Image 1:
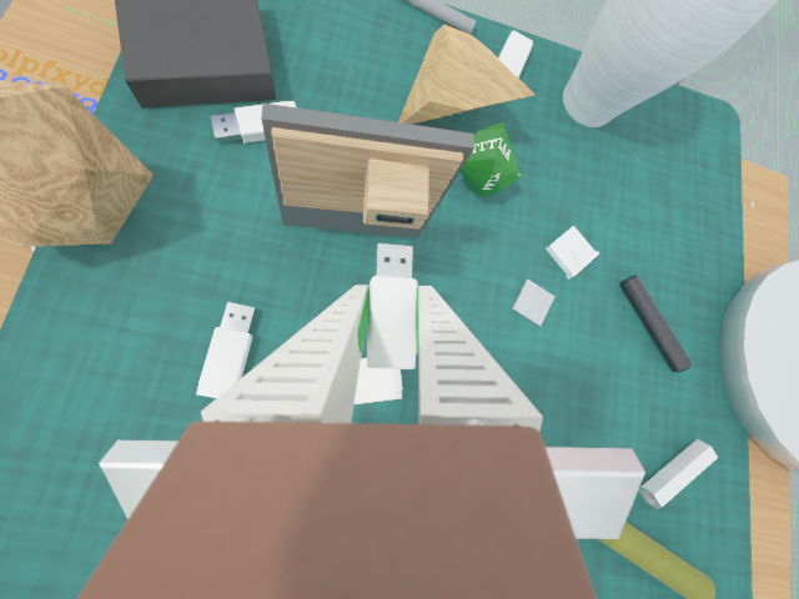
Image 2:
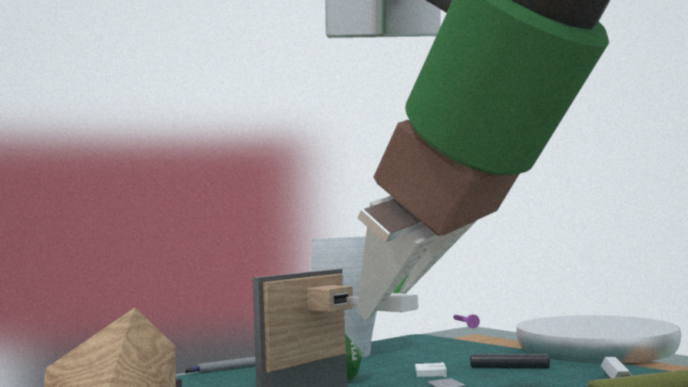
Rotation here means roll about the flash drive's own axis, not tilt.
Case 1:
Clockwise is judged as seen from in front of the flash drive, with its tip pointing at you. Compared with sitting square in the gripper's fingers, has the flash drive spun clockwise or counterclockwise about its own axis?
Counterclockwise
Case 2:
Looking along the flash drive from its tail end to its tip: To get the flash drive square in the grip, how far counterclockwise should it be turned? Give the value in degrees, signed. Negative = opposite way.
13
